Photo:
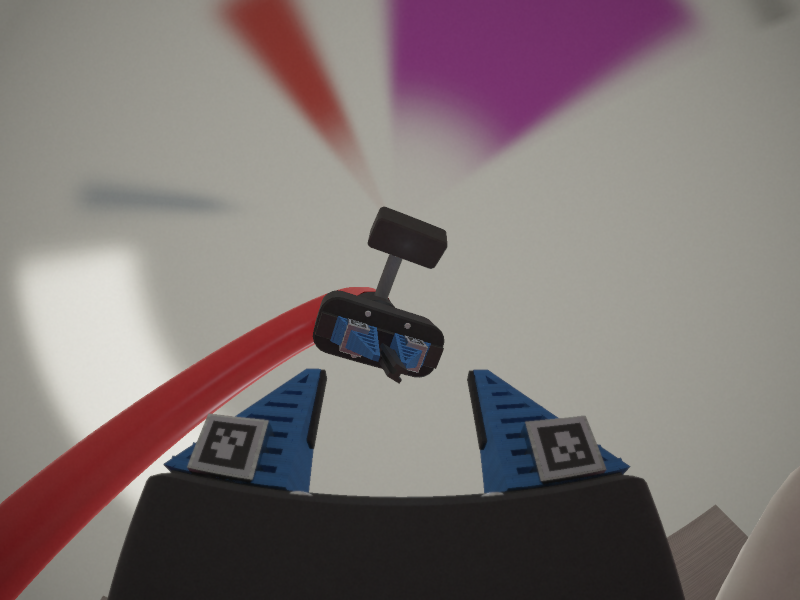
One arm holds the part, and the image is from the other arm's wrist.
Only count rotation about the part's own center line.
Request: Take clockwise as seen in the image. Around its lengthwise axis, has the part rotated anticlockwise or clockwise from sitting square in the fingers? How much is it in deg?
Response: 18° clockwise
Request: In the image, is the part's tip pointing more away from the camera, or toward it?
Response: Toward
